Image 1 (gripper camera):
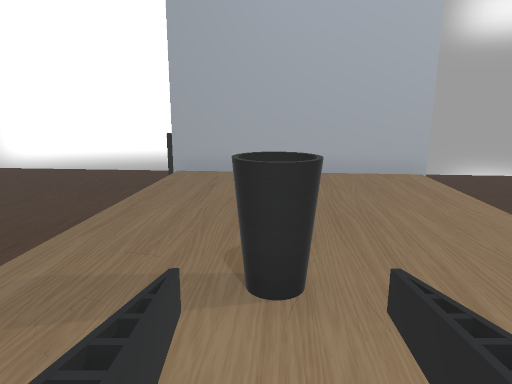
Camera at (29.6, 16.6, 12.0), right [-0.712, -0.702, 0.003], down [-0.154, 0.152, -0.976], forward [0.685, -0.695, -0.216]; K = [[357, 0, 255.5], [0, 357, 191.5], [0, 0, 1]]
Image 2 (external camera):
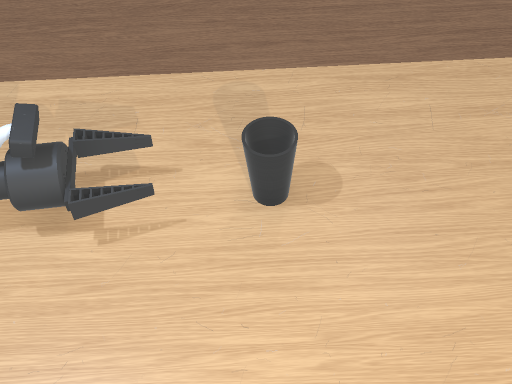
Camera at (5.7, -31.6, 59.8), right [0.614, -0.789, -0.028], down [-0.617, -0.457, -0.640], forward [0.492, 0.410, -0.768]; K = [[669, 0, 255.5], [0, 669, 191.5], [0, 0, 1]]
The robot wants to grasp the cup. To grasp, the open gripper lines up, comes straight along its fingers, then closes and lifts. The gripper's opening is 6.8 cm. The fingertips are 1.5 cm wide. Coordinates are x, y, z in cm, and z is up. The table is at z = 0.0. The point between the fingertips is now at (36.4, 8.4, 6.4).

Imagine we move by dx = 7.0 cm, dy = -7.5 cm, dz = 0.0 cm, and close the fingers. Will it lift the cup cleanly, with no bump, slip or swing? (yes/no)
no

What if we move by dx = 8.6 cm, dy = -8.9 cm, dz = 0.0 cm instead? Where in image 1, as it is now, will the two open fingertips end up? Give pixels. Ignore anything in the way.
(221, 199) and (323, 200)

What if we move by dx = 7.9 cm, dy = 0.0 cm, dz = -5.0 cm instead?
(96, 327) and (230, 327)
